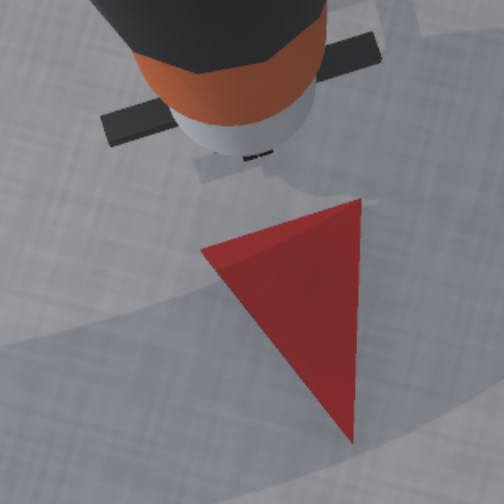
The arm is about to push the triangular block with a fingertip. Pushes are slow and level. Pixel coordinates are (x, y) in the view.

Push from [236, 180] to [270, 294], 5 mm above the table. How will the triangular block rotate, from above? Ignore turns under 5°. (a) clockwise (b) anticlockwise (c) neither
b
